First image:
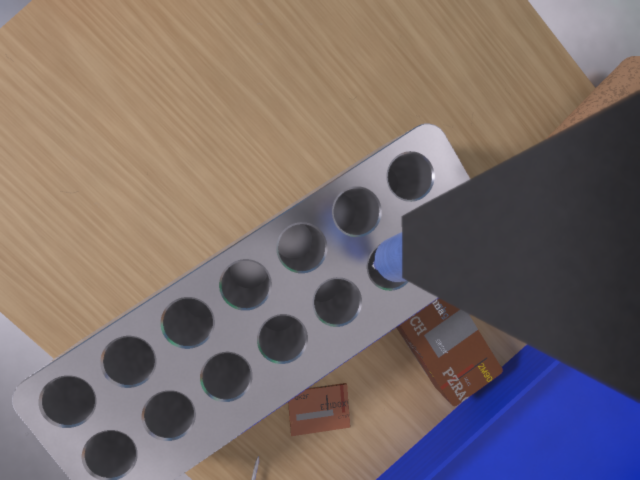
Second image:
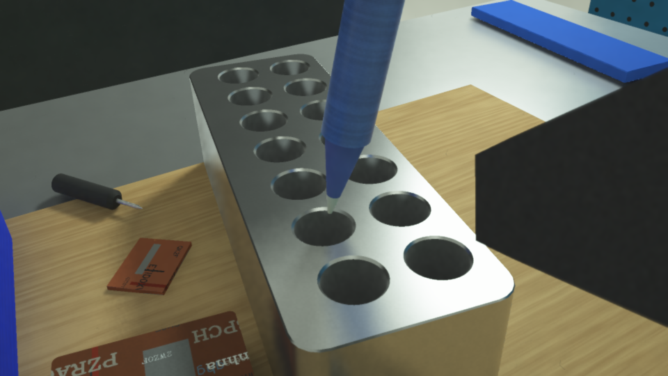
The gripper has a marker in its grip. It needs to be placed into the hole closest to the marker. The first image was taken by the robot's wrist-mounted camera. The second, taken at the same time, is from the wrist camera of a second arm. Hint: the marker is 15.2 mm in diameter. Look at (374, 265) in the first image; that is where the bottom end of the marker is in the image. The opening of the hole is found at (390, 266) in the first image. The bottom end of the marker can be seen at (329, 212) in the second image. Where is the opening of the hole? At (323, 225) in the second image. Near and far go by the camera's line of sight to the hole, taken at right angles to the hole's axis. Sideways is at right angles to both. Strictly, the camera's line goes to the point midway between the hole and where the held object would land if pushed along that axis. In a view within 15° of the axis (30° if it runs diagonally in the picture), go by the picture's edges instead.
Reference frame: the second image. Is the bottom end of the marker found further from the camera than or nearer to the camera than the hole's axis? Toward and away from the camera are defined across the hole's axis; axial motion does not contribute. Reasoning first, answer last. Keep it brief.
The second image: leading end at (329, 212), hole at (323, 225)
The first image: leading end at (374, 265), hole at (390, 266)
Let g be the gap along the axis, d the offset away from the second image's camera, and s the offset to the right in the second image
s ≈ 2.2 mm
In the second image it looks 4.3 mm out along the axis: 0.8 g + 0.6 d = 4.3
In the first image it looks -6.1 mm out along the axis: 0.32 g - 0.74 d - 0.59 s = -6.1
Solving: g = 0.4 mm, d = 6.7 mm
Answer: further
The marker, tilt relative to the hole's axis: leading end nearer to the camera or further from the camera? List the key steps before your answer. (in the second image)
If it were straight, the marker would be seen about 54° from end-on
It's seen about 52° from end-on
Its back end leans 54 - 52 = 2° nearer to the camera, so its leading end points further from the camera
Answer: further
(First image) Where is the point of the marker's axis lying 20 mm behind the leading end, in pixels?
(388, 261)
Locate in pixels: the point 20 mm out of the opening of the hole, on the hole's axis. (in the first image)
(407, 273)
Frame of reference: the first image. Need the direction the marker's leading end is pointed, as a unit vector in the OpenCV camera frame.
[-0.13, 0.13, 0.98]
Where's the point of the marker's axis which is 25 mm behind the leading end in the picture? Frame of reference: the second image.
(343, 147)
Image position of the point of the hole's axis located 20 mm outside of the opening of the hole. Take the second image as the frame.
(321, 171)
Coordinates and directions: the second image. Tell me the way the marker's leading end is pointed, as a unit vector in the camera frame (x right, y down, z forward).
[-0.17, 0.80, 0.58]
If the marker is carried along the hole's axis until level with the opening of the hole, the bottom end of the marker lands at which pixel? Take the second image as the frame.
(329, 213)
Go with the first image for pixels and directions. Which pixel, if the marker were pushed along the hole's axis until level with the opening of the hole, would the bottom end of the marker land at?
(374, 265)
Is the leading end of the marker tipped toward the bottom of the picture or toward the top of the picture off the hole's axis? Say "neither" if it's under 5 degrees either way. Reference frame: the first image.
down
